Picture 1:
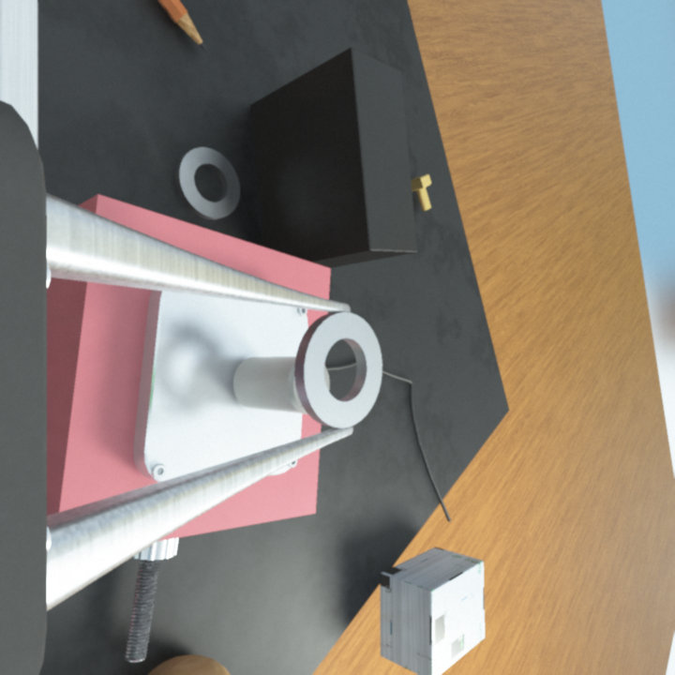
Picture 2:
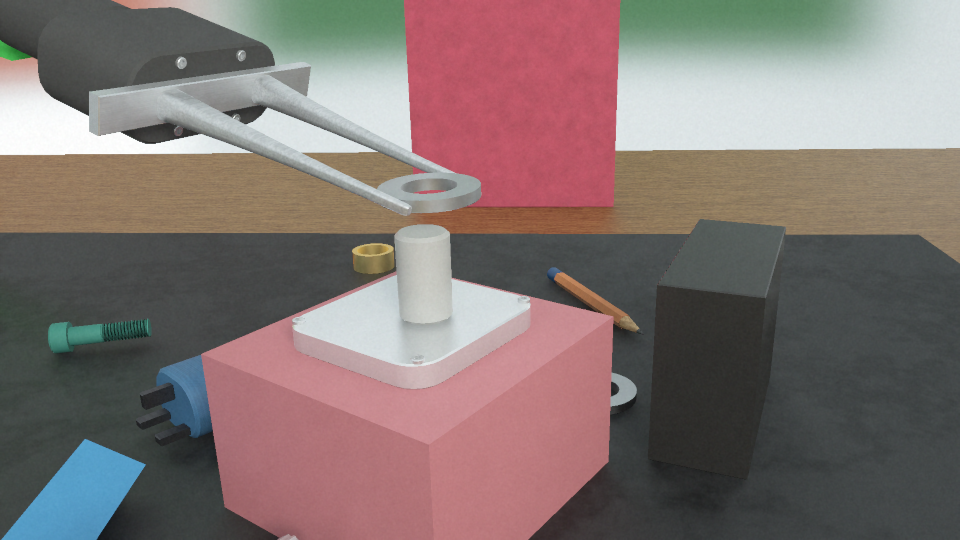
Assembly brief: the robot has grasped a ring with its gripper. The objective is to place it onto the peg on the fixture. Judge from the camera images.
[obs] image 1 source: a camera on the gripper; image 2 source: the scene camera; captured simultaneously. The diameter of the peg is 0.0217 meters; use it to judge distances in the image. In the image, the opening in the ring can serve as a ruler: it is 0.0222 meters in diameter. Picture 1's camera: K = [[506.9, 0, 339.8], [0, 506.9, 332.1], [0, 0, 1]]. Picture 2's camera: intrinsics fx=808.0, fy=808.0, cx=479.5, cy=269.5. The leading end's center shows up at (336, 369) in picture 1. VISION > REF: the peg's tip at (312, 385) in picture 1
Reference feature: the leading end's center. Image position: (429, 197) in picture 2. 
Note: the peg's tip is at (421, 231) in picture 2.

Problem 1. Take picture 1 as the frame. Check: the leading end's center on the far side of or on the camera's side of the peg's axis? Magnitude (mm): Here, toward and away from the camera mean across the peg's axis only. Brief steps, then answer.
Picture 1: leading end at (336, 369), peg at (312, 385)
Picture 2: leading end at (429, 197), peg at (421, 231)
Let g be the gap along the axis, d the offset away from picture 1's camera, and s the offset downward in picture 1
s ≈ -5.9 mm
In picture 1 it looks 8.3 mm out along the axis: 0.69 g + 0.72 d + 0.02 s = 8.3
In picture 2 it looks 12.8 mm out along the axis: 0.96 g - 0.18 d - 0.23 s = 12.8
Solving: g = 12.0 mm, d = 0.2 mm
Final answer: Far side, 0.2 mm
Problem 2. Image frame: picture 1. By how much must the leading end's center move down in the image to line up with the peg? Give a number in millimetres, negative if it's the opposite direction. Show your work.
Leading end at (336, 369), peg at (312, 385)
Gap along the axis ≈ 12.0 mm
Pushed straight on, it lands at (312, 369)
Its miss has a component of 16.0 px up in the image
Scale that way ≈ 2.7 px/mm
Offset = 16.0 / 2.7 = 5.9 mm
Final answer: 5.9
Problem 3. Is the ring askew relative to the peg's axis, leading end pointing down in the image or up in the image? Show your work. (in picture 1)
Leading end at (336, 369)
10 mm back along its center line: (357, 370)
If it were straight, that would be at (357, 369)
The difference has a component of 1.0 px down in the image
At about 2.93 px/mm, that's 1.0 / 2.93 = 0.3 mm
Its rear end leans asin(0.3 / 10) = 2° that way, so its leading end points up in the image
Final answer: Up
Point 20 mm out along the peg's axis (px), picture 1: (352, 386)
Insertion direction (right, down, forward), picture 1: [-0.73, 0.04, 0.68]
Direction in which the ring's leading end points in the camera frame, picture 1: [-0.73, 0.01, 0.68]
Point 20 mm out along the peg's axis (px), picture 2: (419, 181)
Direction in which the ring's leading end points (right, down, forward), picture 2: [0.04, 0.93, 0.36]
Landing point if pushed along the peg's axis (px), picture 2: (431, 227)
